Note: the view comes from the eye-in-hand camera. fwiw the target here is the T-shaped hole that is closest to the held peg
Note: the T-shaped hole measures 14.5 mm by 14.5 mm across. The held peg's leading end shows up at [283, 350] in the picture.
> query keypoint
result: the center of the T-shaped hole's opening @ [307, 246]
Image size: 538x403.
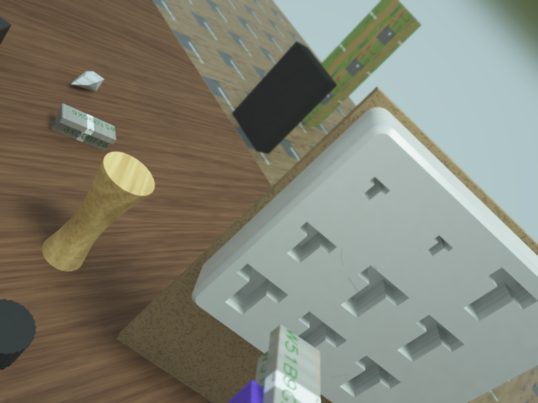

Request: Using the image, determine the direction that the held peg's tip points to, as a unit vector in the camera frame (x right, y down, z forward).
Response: [0.08, -0.51, 0.86]
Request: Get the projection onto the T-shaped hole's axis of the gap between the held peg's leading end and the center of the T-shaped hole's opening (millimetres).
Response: 45.2 mm
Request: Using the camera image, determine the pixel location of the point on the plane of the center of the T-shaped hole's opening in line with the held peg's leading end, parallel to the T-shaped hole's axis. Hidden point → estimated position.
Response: [293, 254]
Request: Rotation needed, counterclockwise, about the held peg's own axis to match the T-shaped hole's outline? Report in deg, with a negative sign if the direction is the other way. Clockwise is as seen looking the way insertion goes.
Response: -1
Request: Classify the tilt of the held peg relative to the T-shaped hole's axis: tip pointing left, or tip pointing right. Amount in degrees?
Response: Left, 2°
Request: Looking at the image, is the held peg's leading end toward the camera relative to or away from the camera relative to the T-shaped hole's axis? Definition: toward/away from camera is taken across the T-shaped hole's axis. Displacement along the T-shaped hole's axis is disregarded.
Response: Away
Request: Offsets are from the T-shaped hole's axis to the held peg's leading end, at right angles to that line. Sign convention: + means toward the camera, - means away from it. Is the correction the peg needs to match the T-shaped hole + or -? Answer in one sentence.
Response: The correction is +.
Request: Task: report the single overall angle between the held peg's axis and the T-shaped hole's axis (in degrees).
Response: 2°
